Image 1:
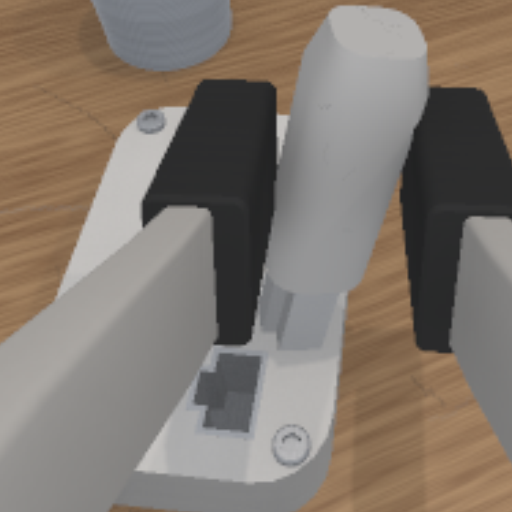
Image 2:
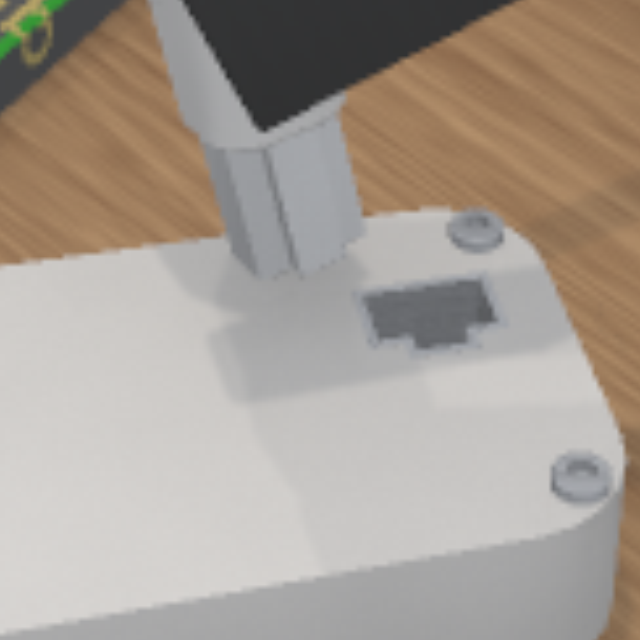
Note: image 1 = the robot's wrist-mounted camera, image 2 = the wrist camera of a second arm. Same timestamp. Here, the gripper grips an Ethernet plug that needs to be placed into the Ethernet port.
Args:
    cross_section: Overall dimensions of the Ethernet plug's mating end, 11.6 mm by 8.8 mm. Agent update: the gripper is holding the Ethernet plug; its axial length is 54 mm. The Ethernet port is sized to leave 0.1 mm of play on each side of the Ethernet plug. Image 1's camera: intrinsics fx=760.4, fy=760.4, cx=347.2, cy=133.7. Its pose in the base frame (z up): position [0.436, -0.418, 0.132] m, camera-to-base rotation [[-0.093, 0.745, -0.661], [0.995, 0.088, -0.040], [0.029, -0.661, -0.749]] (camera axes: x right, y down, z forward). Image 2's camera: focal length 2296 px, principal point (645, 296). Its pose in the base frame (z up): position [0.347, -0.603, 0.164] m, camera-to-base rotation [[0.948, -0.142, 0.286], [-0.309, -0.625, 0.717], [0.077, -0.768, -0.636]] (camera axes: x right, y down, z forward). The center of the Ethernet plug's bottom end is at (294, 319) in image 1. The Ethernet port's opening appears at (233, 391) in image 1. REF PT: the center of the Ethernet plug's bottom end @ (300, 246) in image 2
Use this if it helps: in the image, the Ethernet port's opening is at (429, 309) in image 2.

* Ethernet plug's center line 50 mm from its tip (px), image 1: (368, 63)
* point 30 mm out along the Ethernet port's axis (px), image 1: (212, 291)
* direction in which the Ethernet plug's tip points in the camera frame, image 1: [-0.22, 0.75, 0.62]
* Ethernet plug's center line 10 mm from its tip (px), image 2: (277, 157)
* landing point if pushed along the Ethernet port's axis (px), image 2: (301, 274)
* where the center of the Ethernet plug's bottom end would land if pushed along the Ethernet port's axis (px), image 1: (294, 329)
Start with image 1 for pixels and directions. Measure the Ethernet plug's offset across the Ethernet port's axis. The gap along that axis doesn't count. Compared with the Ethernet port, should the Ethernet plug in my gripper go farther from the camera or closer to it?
It should go closer to the camera.
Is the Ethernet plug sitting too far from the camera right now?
Yes
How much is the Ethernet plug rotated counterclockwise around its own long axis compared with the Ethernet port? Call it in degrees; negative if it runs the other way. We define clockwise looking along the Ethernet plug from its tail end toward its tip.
16
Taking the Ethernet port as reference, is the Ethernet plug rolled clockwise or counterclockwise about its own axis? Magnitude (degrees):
counterclockwise, 16°
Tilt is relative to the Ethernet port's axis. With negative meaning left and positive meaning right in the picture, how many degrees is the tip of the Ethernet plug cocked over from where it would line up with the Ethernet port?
-12°
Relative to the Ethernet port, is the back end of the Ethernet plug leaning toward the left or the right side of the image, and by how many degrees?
Toward the right side, 12 degrees
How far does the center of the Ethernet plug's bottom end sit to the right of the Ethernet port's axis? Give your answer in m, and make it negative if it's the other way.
0.0106
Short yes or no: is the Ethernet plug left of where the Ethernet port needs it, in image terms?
No
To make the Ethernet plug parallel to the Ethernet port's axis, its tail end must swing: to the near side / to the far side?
near side
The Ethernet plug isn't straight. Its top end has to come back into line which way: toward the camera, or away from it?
toward
